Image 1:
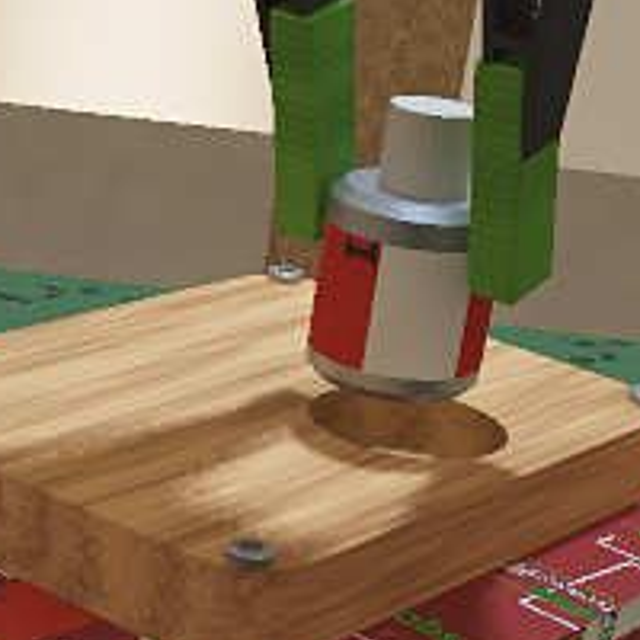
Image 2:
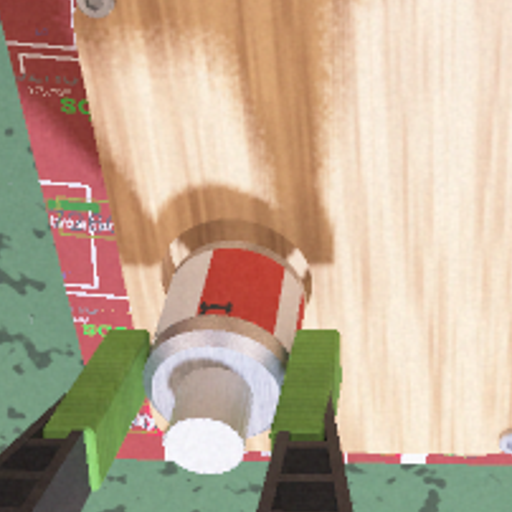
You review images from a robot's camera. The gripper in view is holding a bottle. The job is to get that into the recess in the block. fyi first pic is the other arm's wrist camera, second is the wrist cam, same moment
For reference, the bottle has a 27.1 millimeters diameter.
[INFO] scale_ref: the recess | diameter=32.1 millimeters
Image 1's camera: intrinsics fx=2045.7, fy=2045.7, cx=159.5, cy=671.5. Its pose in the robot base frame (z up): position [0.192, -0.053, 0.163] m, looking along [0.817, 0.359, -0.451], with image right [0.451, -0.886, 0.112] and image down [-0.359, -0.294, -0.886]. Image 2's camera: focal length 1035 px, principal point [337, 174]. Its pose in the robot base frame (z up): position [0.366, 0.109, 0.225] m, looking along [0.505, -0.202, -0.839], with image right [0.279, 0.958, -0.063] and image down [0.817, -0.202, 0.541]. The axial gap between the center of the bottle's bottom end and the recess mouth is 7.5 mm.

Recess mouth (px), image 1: [407, 421]
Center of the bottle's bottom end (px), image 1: [389, 377]
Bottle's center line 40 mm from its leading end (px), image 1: [433, 119]
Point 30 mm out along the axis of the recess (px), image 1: [440, 236]
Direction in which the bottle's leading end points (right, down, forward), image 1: [-0.11, 0.89, 0.45]
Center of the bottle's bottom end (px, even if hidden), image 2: [239, 288]
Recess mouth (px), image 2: [236, 281]
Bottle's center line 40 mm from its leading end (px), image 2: [206, 438]
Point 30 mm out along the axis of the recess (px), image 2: [213, 382]
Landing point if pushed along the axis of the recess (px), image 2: [244, 266]
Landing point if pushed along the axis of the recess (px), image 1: [381, 422]

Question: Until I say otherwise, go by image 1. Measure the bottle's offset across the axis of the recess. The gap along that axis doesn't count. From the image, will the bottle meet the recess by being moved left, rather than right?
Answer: No

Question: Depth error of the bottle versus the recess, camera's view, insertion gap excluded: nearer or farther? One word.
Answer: nearer
